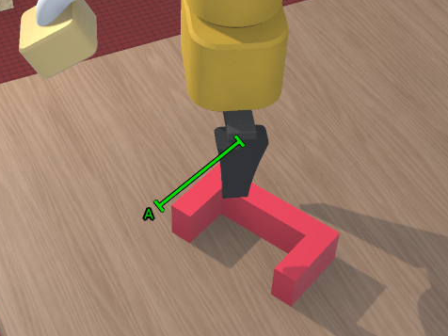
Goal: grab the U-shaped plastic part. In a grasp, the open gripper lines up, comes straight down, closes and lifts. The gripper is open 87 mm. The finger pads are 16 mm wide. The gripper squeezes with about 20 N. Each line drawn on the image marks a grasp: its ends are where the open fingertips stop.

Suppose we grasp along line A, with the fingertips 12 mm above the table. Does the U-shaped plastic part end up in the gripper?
No
